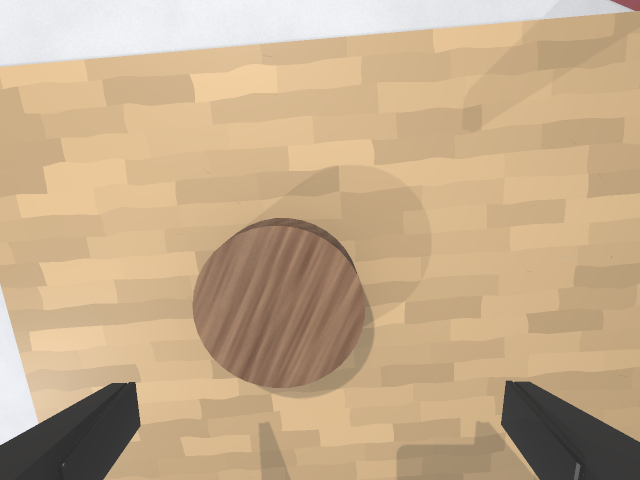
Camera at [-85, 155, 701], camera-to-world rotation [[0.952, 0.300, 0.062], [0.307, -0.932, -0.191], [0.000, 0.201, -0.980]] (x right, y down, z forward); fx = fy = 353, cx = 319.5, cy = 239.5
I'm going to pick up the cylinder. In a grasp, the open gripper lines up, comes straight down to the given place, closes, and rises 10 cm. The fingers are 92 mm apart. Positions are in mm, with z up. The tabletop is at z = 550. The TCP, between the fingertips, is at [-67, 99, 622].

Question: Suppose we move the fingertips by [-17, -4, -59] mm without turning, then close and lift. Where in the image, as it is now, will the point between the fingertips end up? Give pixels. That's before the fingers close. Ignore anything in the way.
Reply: [278, 307]

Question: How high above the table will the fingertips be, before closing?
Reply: 13 mm

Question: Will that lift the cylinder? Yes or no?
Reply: Yes

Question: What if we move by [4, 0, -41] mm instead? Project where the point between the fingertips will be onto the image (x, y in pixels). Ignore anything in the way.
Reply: [331, 333]

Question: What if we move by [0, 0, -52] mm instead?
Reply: [320, 316]

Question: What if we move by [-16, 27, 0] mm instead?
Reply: [290, 285]

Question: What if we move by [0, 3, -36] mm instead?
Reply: [323, 327]
